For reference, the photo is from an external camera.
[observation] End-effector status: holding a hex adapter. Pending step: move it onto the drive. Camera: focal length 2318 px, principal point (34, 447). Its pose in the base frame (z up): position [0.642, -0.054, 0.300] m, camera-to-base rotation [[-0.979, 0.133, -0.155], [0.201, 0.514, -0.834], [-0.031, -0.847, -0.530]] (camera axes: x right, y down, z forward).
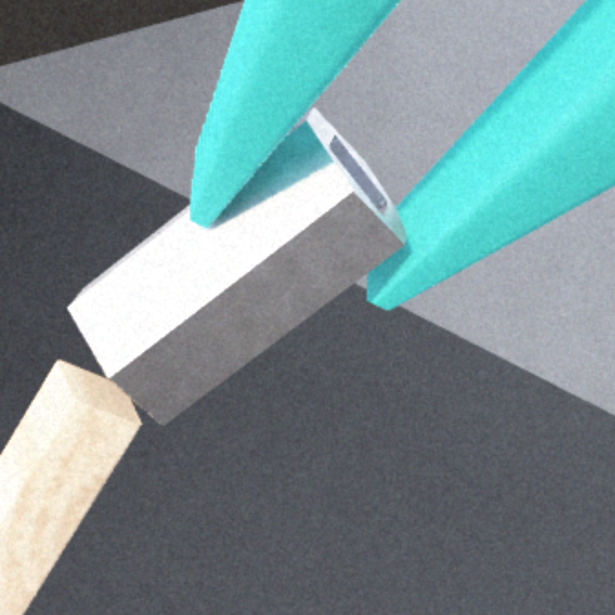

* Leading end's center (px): (121, 357)
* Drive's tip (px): (99, 392)
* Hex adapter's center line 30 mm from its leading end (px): (323, 202)
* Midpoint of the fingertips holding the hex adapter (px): (287, 235)
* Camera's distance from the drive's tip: 27.0 cm
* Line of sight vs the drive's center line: 70°
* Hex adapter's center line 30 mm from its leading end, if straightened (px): (252, 142)
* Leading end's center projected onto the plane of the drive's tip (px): (105, 382)
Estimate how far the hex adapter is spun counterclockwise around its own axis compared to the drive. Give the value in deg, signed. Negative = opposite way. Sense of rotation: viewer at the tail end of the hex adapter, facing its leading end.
-27
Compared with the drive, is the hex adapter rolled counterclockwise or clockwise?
Clockwise
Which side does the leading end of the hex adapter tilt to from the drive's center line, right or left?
Left
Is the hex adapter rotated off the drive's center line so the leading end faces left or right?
Left
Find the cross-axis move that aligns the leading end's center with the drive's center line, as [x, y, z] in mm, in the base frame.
[1.6, 3.5, 0.9]
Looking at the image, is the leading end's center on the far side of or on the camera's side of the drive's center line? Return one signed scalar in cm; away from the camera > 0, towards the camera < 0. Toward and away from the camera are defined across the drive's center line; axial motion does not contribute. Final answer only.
0.39
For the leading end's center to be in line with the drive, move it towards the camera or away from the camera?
Towards
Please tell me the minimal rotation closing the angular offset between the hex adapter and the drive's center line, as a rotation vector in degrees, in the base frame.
[6, 19, 4]
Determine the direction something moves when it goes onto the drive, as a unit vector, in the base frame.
[0.51, 0.00, -0.86]
